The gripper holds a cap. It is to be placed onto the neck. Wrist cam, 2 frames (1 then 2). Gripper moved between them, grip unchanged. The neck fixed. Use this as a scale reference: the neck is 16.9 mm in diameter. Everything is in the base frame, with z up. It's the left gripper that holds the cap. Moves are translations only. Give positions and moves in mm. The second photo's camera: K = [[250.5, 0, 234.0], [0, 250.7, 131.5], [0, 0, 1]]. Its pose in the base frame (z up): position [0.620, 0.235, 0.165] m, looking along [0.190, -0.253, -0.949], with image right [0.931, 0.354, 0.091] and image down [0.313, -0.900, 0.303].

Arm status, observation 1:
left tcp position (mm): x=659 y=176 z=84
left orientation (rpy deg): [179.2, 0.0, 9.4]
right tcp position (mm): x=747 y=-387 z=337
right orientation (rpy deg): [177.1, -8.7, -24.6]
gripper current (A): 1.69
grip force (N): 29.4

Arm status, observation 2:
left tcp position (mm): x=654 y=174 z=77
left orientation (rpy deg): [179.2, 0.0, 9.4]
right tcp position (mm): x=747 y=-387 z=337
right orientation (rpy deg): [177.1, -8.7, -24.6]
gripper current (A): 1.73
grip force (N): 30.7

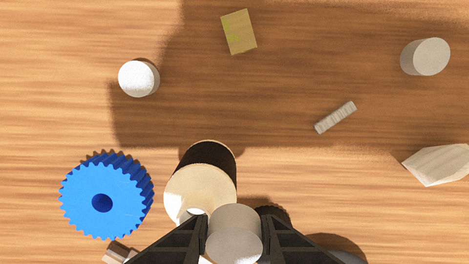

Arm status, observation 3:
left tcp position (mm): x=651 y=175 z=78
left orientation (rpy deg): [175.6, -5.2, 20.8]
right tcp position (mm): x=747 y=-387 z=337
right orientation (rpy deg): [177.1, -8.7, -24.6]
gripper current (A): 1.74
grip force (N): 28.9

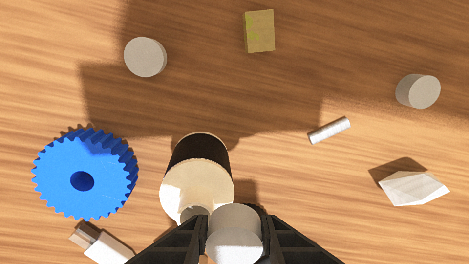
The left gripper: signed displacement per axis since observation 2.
x=-3 y=1 z=1
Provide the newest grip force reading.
28.9 N
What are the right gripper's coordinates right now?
x=747 y=-387 z=337
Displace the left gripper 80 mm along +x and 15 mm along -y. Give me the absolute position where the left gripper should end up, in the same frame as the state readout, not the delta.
x=731 y=160 z=78
